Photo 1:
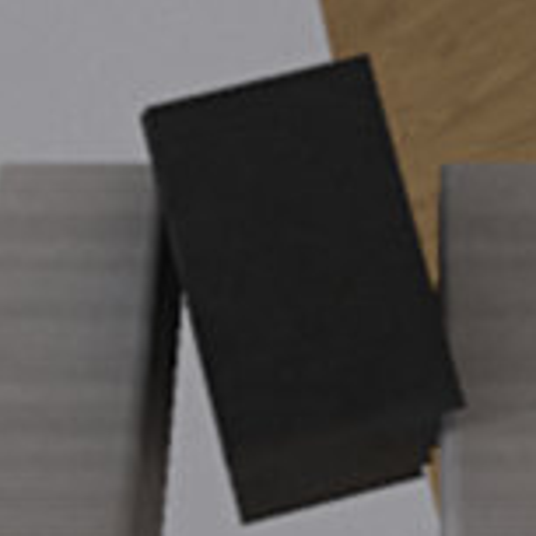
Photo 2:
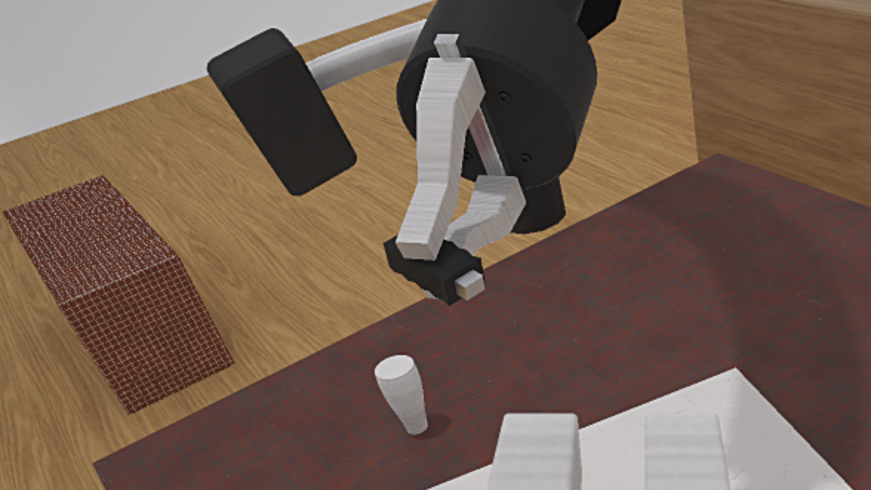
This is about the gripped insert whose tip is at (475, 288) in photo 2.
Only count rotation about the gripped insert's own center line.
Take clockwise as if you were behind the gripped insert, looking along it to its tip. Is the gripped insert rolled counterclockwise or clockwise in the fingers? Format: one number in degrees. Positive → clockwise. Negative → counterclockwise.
-15
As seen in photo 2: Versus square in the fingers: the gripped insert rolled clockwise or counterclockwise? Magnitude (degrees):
clockwise, 15°
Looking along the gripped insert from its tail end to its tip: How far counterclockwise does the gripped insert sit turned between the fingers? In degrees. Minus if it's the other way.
+15
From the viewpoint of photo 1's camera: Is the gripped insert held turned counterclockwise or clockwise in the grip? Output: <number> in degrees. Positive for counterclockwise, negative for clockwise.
+15
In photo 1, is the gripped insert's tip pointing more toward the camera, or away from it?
away
